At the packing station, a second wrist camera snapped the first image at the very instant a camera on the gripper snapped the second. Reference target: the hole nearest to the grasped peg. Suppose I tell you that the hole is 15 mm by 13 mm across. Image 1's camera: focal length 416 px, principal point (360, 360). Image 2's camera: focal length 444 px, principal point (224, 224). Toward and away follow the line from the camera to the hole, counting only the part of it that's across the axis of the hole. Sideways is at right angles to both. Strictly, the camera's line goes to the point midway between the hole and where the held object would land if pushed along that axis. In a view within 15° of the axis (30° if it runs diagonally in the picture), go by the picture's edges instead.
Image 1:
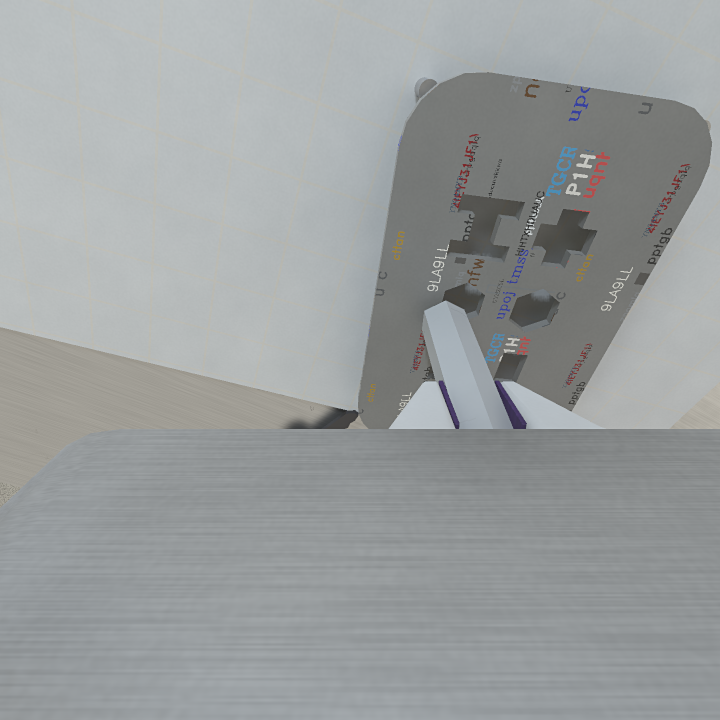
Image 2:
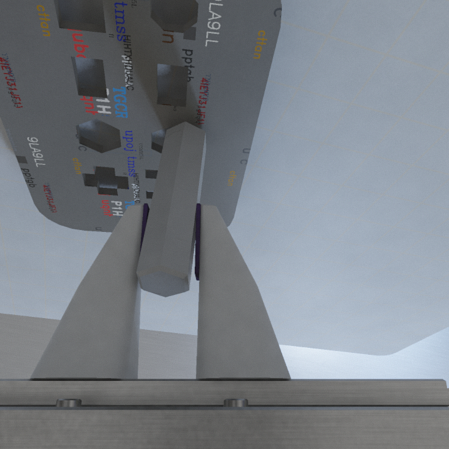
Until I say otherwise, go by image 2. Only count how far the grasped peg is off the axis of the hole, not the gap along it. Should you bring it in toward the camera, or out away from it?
Out away from it
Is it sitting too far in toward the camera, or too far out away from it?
Too far in toward the camera
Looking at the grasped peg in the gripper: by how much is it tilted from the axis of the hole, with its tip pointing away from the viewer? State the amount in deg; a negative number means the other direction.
5.3
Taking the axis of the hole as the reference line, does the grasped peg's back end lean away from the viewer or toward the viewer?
toward
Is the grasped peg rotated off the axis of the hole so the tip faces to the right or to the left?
right
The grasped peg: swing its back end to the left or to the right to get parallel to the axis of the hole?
right
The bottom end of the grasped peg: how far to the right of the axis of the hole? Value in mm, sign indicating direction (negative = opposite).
6
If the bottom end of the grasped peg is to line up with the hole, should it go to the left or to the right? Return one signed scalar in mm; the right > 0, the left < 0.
-6
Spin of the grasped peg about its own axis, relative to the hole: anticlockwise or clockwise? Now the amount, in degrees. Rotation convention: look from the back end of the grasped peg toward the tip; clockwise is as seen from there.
anticlockwise, 7.0 degrees
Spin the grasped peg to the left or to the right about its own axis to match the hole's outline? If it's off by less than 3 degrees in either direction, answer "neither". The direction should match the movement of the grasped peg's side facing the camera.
right
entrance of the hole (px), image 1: (462, 303)
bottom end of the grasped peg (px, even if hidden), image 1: (442, 317)
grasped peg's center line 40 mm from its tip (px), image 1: (473, 411)
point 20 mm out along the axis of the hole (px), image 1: (476, 337)
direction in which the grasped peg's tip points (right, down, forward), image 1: [-0.05, -0.67, 0.74]
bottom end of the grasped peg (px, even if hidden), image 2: (187, 137)
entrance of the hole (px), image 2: (170, 142)
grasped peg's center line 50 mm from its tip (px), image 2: (167, 259)
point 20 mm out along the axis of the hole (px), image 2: (165, 188)
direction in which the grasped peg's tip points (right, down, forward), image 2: [0.05, -0.77, 0.64]
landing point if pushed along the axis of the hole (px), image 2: (187, 133)
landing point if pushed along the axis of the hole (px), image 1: (441, 315)
